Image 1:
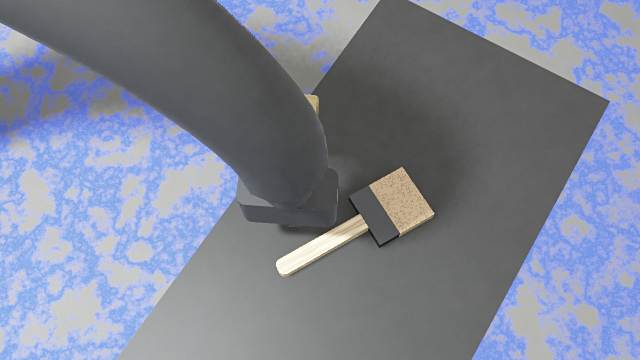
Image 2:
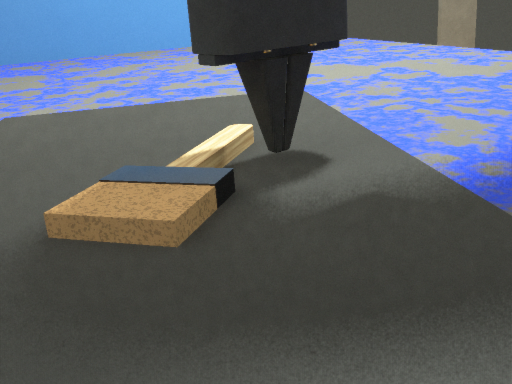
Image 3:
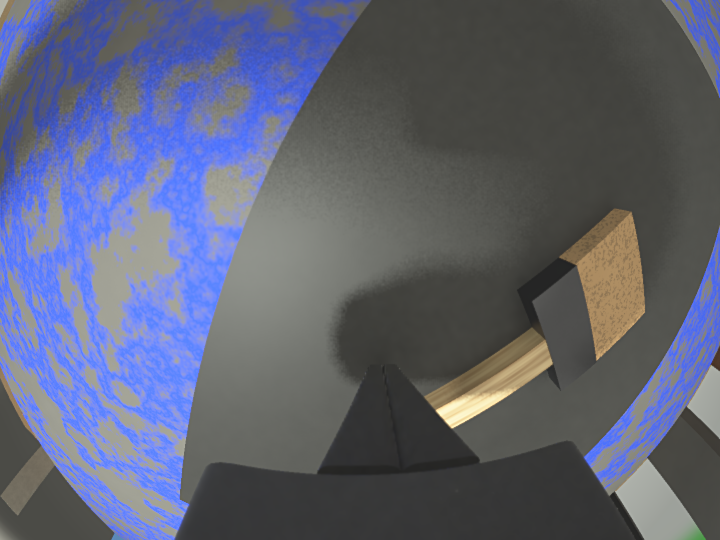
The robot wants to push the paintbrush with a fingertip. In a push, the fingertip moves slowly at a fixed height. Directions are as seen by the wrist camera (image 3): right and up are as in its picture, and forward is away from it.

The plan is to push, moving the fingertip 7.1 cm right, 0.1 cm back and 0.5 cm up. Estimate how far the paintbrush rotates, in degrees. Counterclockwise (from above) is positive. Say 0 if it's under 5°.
13

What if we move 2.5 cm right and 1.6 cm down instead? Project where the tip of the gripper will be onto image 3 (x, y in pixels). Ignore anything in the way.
(435, 400)

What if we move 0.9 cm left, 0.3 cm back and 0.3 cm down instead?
(360, 379)
